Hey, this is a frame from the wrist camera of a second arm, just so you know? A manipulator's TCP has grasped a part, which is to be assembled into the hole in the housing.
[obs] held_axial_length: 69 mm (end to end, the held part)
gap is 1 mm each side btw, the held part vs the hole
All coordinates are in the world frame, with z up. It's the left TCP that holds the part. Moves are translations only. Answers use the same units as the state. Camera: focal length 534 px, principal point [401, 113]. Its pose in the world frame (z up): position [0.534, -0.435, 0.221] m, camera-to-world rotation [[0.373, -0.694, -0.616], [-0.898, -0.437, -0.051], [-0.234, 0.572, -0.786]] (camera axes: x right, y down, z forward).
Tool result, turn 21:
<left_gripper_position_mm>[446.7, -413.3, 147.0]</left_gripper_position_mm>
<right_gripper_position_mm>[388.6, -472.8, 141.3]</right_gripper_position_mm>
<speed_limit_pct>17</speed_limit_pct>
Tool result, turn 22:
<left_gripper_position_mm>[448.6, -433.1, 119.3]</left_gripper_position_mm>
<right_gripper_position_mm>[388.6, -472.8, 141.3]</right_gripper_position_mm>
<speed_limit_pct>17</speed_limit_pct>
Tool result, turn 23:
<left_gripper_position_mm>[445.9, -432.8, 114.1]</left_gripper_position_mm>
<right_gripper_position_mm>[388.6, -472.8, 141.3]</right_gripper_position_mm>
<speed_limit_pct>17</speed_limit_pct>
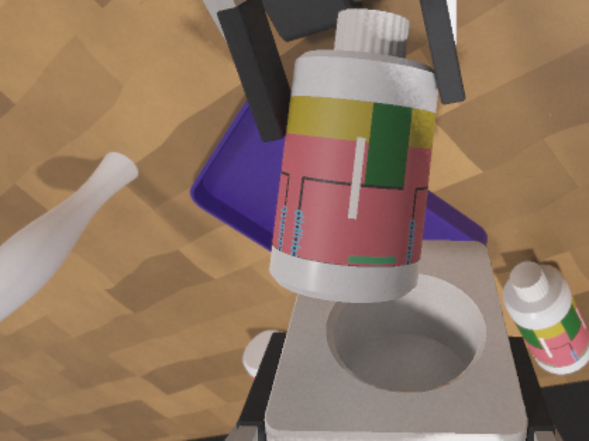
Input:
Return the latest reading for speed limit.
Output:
17%
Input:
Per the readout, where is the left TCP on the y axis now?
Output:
-432.8
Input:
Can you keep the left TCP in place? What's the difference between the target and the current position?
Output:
[0.0, 0.0, 0.0]
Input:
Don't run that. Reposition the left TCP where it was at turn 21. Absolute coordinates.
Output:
[446.7, -413.3, 147.0]
